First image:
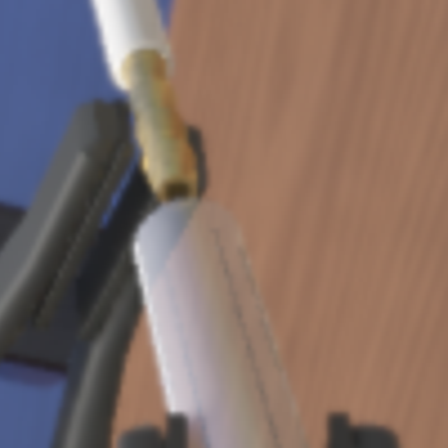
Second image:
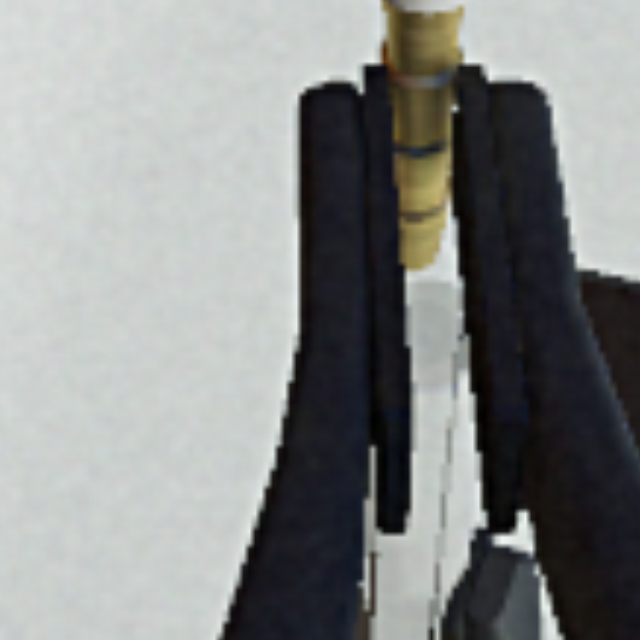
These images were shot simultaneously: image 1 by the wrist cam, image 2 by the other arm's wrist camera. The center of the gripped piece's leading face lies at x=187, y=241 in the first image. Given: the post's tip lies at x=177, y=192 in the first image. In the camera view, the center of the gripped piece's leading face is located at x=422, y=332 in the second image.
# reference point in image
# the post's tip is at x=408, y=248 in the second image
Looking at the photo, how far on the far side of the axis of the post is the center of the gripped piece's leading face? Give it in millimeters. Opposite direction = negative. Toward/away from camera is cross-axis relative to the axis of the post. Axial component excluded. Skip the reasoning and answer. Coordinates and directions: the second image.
2
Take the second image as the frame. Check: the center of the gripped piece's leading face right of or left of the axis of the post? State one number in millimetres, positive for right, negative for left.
1
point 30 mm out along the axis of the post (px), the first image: x=232, y=392
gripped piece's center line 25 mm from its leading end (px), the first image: x=236, y=424
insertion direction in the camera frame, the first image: [-0.15, -0.59, 0.79]
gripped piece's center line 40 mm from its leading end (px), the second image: x=401, y=630
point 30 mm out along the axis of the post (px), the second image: x=392, y=504
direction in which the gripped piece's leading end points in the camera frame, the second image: [0.01, -0.71, -0.70]
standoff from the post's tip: 11 mm
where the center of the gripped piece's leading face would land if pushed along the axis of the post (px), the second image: x=429, y=228
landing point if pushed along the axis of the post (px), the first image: x=169, y=175
